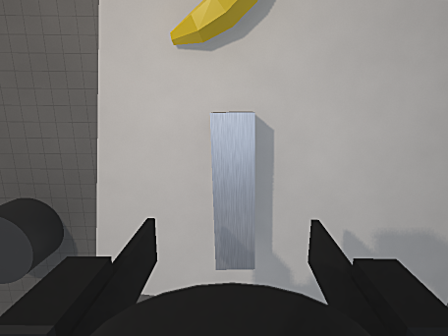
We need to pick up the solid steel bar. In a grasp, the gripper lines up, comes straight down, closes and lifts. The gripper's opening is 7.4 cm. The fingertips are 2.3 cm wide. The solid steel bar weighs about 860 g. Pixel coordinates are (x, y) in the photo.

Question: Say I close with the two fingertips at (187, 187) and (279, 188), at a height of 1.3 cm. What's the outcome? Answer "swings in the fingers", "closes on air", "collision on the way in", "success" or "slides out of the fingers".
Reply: success
